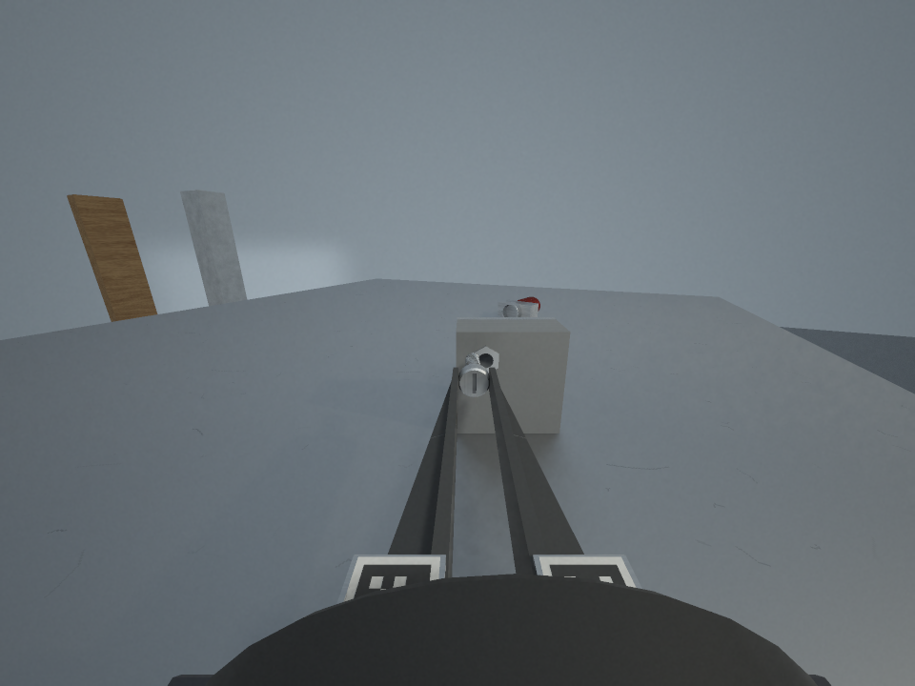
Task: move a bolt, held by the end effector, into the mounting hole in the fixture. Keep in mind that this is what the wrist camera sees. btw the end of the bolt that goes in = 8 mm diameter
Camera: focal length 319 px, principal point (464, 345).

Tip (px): (472, 359)
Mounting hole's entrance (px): (485, 360)
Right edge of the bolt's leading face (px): (479, 358)
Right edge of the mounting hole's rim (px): (493, 359)
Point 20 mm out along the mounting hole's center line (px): (487, 374)
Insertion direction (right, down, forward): [0.00, -0.31, 0.95]
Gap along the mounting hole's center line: 10 mm
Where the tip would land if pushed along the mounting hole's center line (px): (472, 353)
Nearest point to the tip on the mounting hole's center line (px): (486, 367)

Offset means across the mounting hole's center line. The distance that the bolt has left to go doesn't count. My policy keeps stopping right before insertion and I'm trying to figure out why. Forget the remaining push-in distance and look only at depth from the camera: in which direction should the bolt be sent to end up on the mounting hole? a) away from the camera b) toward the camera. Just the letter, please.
a

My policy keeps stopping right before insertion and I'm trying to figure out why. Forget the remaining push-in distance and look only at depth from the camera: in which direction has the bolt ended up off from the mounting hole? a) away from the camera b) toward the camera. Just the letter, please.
b
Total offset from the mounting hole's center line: 10 mm
